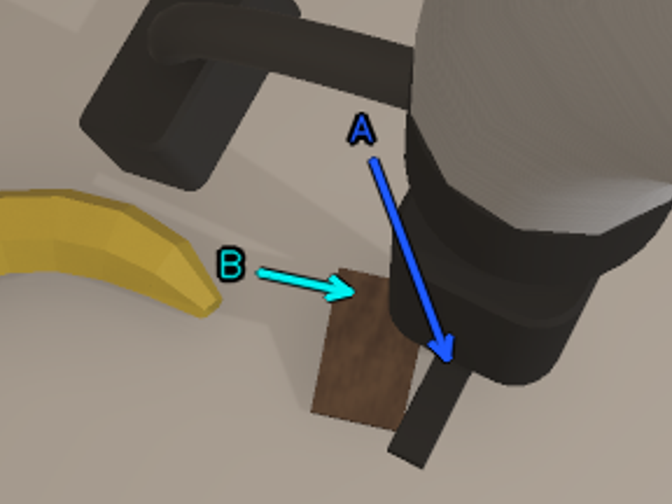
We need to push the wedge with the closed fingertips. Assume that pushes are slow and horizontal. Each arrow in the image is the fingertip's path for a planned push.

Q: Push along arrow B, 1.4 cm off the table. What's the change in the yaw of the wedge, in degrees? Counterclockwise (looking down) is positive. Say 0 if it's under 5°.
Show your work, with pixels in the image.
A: The push goes from [260, 272] to [349, 292].
In the image, it goes mostly right.
The center of mass is at [374, 337].
The push's line passes above the center of mass.
Pushing right, above the center of mass, turns it clockwise.
Answer: -21
